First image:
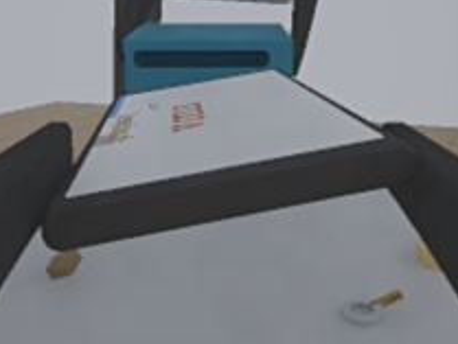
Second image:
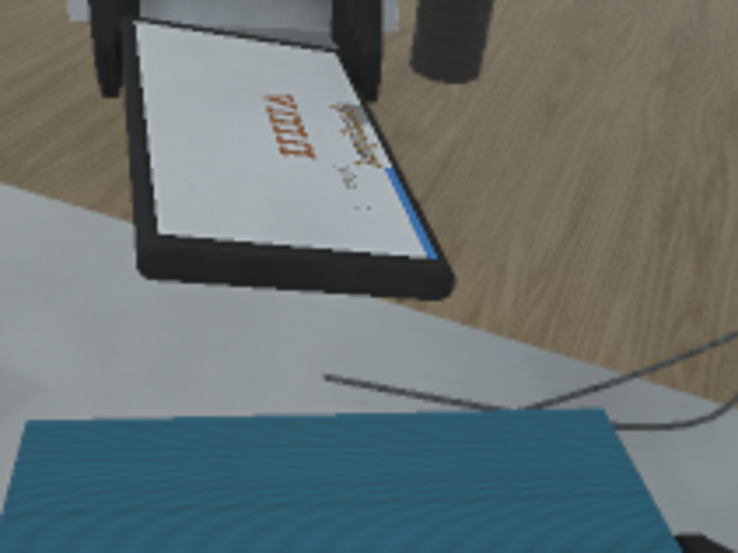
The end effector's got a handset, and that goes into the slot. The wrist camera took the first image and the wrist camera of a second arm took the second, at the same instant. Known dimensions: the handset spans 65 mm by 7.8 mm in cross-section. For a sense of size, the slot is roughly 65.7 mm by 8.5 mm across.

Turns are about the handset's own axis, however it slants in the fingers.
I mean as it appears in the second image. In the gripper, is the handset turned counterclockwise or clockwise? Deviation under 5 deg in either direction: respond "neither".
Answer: clockwise
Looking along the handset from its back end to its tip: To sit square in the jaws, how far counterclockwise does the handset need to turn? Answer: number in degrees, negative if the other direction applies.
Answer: -9
